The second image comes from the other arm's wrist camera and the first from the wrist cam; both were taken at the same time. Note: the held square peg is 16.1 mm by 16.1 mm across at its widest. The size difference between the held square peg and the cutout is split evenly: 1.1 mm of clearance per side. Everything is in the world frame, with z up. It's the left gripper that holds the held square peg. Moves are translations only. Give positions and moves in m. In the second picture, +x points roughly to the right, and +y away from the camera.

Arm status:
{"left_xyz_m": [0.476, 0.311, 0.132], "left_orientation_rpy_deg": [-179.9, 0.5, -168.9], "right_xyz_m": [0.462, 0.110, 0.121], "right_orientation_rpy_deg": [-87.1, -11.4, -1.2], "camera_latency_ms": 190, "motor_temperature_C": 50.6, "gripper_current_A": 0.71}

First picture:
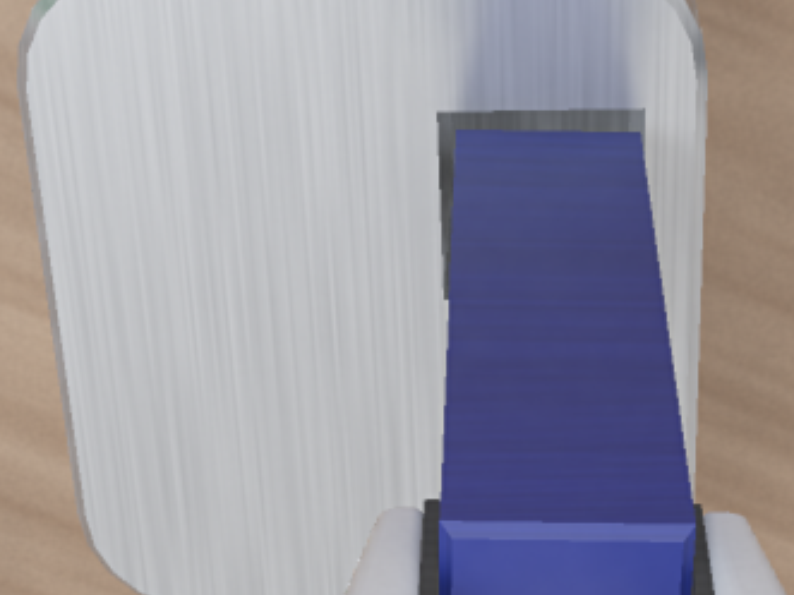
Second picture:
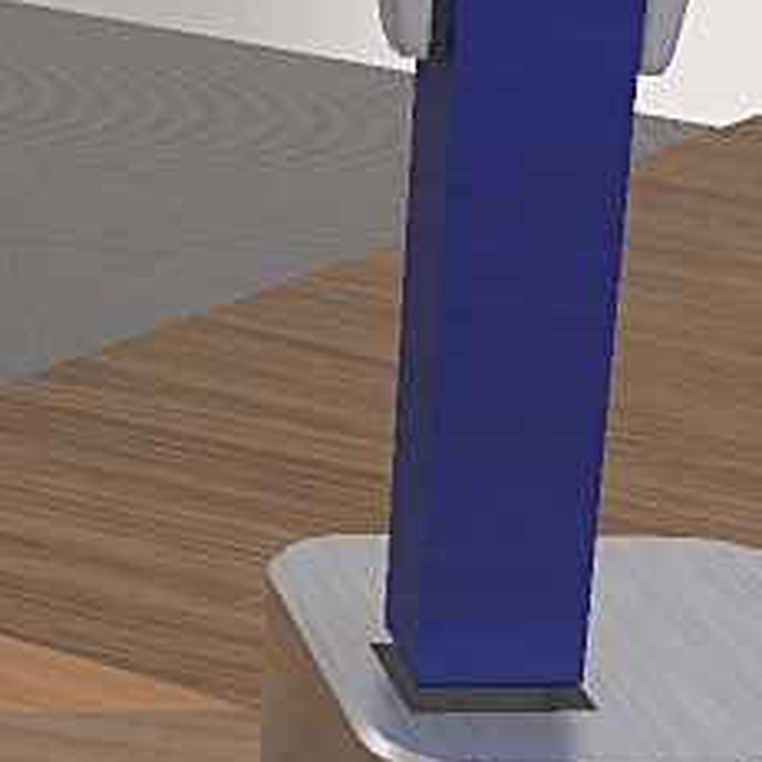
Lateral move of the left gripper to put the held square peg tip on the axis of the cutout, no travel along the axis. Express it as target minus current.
[0.000, 0.000, 0.000]
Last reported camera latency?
190 ms
